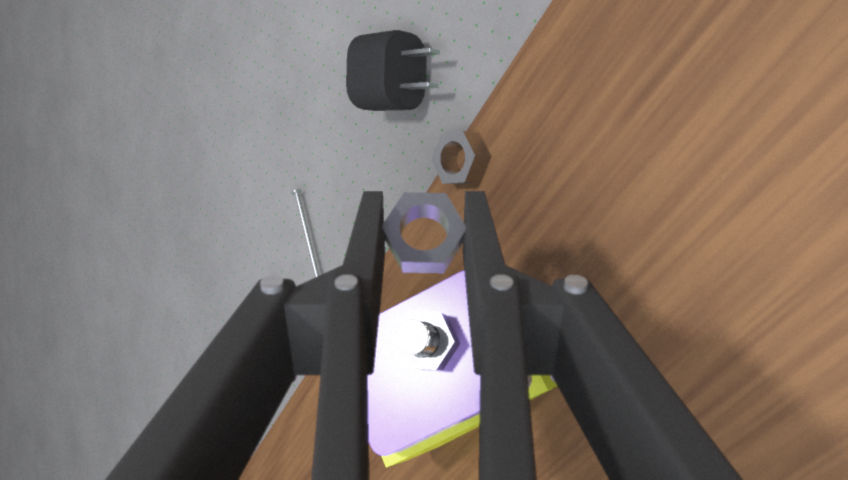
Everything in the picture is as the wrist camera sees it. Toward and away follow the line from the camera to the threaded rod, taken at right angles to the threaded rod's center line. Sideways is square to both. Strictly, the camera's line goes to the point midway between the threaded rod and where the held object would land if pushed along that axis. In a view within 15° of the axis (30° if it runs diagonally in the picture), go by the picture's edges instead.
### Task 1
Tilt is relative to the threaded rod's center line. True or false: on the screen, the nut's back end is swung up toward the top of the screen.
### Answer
True
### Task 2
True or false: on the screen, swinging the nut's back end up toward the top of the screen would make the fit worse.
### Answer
True
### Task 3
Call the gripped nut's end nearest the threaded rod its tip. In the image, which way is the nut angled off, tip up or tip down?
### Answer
Tip down
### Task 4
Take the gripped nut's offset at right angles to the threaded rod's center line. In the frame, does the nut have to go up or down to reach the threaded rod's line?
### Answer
It has to go down in the frame.
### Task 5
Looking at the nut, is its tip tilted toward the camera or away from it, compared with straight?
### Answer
away
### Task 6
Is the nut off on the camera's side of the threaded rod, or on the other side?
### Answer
the camera's side
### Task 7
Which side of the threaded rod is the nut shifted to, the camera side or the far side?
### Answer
The camera side, 2.3 mm.
